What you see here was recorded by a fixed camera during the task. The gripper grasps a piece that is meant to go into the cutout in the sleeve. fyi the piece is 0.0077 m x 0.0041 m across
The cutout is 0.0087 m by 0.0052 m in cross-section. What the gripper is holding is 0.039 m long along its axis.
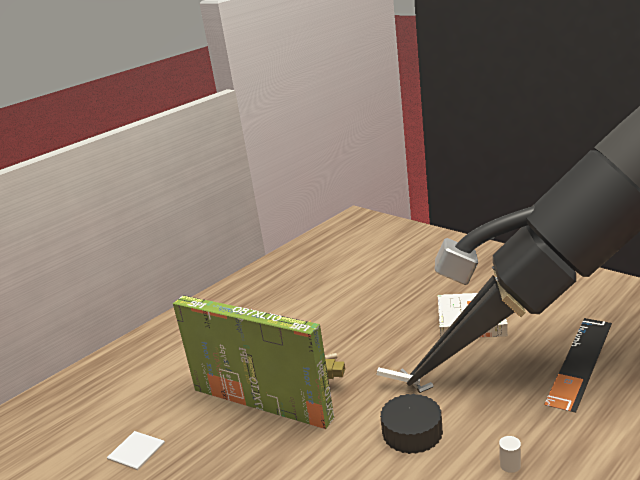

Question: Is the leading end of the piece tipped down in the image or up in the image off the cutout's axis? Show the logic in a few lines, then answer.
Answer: Leading end at (377, 371)
30 mm back along its center line: (409, 378)
If it were straight, that would be at (410, 372)
The difference has a component of 6.4 px down in the image
At about 1.13 px/mm, that's 6.4 / 1.13 = 5.7 mm
Its tail end leans asin(5.7 / 30) = 11° that way, so its leading end points up in the image
So: up
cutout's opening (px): (343, 369)
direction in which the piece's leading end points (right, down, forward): [-0.96, -0.19, 0.21]
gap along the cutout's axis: 30.0 mm
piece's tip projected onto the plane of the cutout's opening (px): (345, 369)
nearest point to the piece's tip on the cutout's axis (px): (376, 370)
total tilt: 12°
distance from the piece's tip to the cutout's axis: 6.4 mm
